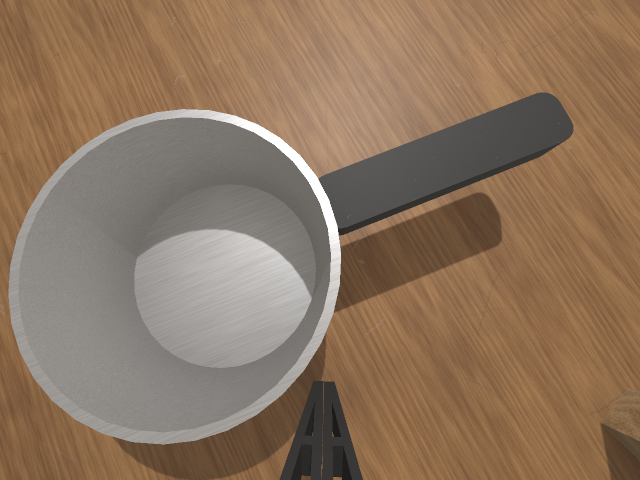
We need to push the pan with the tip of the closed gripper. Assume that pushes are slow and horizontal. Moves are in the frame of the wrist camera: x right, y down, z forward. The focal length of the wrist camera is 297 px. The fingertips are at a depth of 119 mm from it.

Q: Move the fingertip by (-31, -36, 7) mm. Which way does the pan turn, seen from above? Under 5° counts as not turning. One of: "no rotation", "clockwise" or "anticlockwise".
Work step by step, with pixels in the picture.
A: The push goes from (323, 391) to (249, 297).
In the picture, it goes mostly up.
The center of mass is at (225, 262). Projected to the push's height, it's at (218, 260).
The push's line passes through the center of mass.
Pushing up, through the center of mass, slides it with almost no turn.
Answer: no rotation

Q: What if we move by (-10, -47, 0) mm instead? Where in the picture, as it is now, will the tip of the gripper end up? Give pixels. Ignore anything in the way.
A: (299, 274)

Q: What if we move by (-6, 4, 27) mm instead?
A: (311, 371)

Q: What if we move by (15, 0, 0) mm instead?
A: (360, 391)

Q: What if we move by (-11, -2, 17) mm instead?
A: (298, 367)

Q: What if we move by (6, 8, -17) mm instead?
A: (340, 440)
